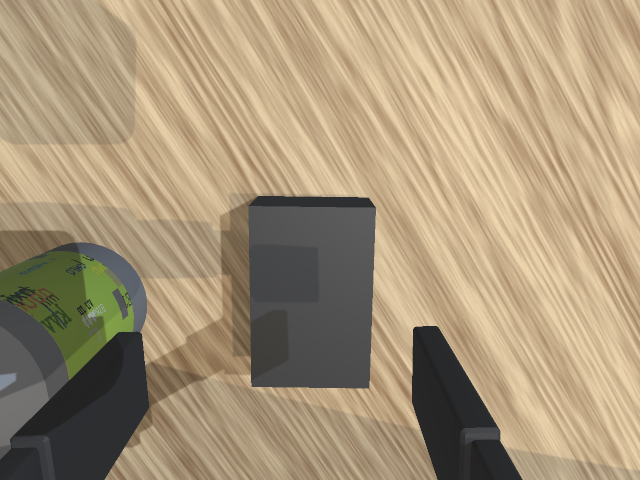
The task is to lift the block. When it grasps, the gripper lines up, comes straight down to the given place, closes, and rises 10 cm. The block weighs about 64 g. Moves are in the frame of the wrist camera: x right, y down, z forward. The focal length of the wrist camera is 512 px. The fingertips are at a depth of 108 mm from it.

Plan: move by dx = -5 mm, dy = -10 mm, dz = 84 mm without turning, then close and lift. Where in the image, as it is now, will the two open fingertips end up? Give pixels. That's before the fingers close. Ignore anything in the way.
(208, 286) and (358, 283)

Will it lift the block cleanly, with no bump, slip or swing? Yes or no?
No
